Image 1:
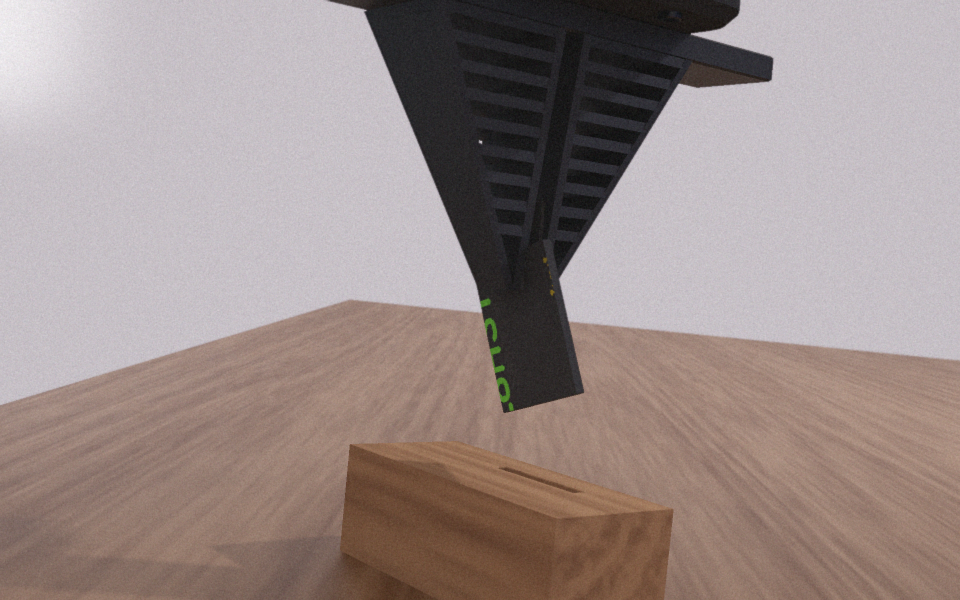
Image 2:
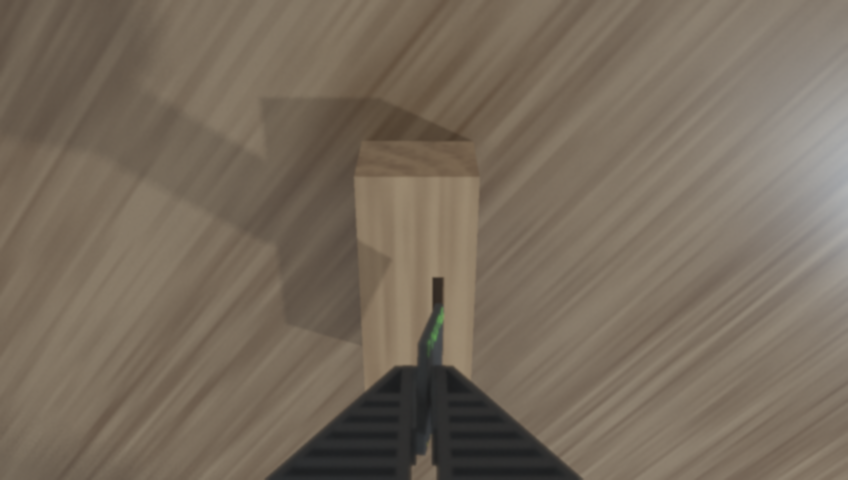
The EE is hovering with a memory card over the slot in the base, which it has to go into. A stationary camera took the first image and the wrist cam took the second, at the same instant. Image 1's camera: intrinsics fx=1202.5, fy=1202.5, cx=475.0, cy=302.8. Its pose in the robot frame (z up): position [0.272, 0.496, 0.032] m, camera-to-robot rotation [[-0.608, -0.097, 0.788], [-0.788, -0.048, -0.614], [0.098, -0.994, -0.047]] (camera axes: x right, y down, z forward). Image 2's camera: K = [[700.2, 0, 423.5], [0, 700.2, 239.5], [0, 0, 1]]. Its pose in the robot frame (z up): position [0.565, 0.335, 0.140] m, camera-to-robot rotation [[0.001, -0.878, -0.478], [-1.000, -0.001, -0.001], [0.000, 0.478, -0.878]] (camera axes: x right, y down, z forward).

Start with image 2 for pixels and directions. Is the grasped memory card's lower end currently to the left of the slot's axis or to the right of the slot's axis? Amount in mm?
0 mm
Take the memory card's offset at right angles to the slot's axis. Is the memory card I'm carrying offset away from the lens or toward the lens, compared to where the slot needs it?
It's offset toward the lens.
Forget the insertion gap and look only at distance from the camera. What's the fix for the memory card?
Move it away from the camera.
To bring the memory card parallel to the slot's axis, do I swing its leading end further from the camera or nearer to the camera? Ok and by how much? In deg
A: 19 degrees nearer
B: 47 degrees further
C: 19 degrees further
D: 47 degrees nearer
A
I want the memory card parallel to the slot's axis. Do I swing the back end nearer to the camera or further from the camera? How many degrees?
Further, 19 degrees
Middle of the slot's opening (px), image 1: (537, 479)
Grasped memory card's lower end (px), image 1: (542, 403)
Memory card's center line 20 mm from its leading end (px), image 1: (522, 309)
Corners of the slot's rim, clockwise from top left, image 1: (494, 467), (505, 466), (584, 492), (572, 492)
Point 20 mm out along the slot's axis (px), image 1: (547, 383)
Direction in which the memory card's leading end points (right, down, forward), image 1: [0.21, 0.97, -0.13]
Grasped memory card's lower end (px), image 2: (438, 350)
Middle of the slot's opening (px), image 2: (437, 317)
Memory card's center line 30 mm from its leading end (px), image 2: (422, 397)
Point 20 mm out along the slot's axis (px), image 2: (438, 364)
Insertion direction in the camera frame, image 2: [0.00, -0.48, 0.88]
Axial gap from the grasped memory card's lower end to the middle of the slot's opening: 16 mm
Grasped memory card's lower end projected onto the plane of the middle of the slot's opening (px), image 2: (437, 314)
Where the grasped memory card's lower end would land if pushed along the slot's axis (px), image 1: (535, 478)
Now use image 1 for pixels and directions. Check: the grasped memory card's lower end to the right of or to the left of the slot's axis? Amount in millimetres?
Left, 1 mm
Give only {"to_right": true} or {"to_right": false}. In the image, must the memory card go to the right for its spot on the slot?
{"to_right": true}
